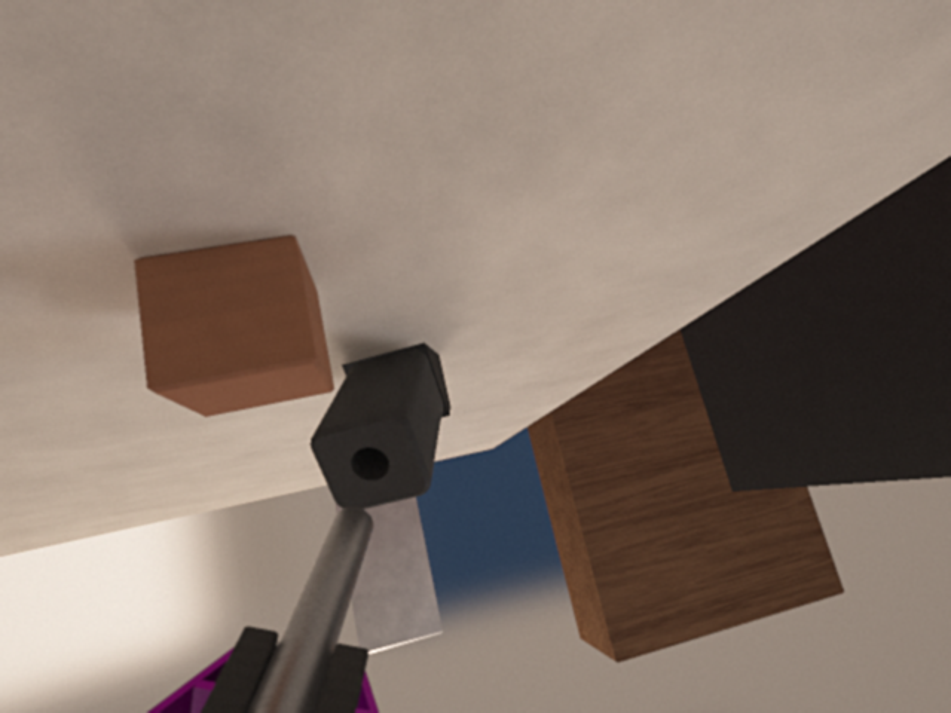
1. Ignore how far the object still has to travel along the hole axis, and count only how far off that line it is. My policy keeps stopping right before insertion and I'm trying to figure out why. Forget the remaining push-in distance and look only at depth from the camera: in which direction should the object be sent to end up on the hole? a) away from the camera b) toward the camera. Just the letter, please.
b

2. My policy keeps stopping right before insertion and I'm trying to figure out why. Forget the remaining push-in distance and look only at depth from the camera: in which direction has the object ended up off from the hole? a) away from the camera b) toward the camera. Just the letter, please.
a

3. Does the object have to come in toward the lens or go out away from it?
in

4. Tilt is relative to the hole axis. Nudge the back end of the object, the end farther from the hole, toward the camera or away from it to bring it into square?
Away from it

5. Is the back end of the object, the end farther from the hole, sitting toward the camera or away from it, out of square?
Toward the camera
